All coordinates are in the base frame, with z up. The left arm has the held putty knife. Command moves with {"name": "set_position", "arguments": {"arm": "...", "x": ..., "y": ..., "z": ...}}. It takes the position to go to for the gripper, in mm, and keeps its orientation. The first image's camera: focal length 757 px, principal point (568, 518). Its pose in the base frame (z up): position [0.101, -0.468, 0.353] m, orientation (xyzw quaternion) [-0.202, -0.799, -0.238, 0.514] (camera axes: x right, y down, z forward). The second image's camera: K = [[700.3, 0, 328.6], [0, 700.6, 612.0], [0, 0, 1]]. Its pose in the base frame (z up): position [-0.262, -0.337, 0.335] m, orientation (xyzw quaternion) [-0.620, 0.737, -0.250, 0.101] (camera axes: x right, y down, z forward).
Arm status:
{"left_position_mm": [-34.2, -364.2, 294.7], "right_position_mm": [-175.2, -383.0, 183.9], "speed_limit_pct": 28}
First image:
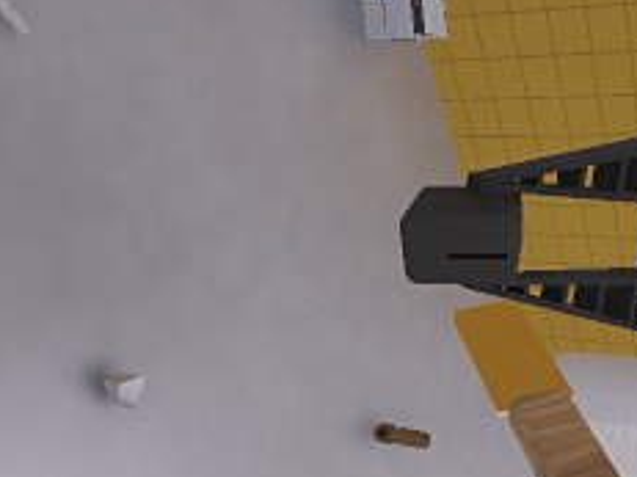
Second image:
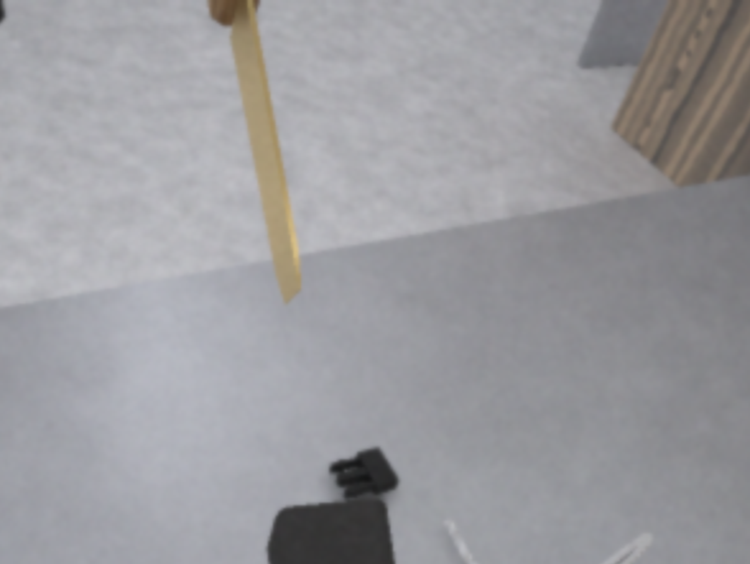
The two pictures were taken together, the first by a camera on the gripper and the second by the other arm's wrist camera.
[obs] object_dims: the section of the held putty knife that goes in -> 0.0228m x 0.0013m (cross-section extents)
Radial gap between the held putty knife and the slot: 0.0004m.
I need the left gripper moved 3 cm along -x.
{"name": "set_position", "arguments": {"arm": "left", "x": -64.2, "y": -364.2, "z": 294.7}}
